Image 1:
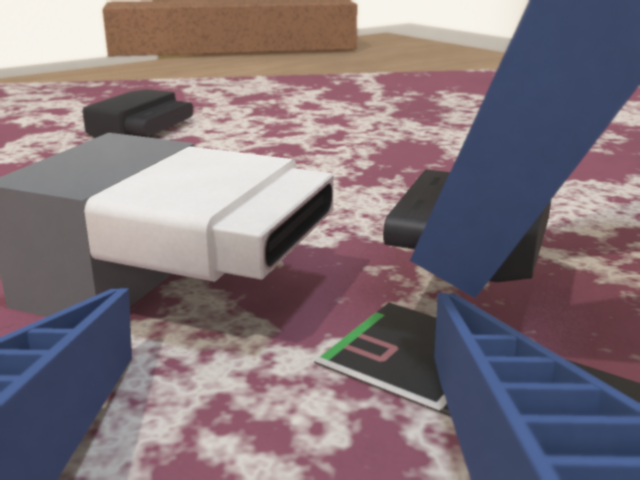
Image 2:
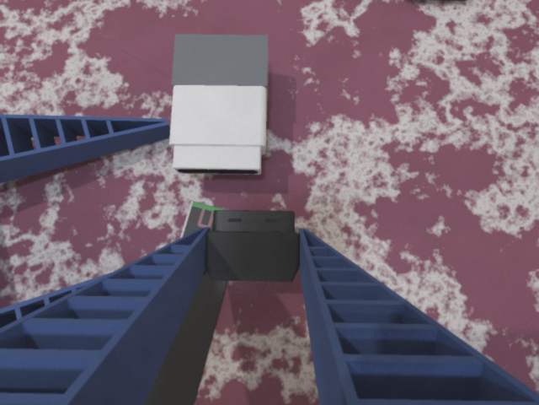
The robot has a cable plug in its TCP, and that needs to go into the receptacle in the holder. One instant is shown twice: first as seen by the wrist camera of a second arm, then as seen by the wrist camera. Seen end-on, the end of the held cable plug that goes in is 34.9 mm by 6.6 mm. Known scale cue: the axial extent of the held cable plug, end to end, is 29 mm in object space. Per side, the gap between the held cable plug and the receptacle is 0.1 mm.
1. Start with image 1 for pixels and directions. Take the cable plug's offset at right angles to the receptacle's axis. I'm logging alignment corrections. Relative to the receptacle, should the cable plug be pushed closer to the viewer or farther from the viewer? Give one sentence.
It should be pushed closer to the viewer.
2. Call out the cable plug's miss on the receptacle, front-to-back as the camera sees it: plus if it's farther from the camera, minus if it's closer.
+15 mm
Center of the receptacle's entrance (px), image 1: [301, 221]
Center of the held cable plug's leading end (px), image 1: [406, 204]
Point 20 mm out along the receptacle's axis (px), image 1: [395, 236]
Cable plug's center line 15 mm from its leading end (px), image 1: [475, 213]
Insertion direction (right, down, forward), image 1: [-0.93, -0.15, 0.33]
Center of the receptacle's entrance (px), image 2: [217, 171]
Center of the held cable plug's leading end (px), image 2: [254, 211]
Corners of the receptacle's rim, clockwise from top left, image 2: [176, 168], [257, 169], [257, 174], [180, 173]
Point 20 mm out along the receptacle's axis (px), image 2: [215, 216]
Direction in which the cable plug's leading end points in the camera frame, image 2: [0.01, -0.99, 0.17]
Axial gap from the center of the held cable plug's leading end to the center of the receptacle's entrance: 18 mm
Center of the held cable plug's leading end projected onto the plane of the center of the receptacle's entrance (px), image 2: [255, 171]
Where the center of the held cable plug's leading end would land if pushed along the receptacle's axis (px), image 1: [330, 193]
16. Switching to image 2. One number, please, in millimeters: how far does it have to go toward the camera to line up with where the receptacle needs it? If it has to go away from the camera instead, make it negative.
-2 mm
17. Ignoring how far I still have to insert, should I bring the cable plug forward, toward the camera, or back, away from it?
I should bring it back.
